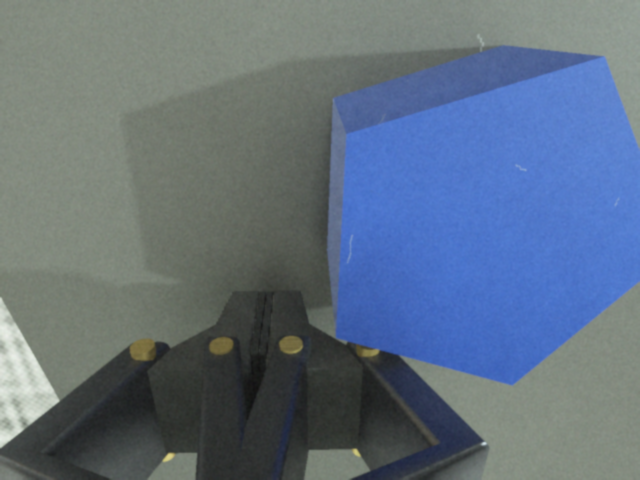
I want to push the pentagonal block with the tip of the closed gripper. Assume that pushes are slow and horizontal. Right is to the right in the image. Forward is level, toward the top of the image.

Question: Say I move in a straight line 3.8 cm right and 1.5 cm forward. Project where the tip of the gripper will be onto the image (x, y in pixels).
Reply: (422, 274)

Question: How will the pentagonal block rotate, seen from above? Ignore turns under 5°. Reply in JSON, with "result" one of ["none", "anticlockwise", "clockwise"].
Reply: {"result": "anticlockwise"}
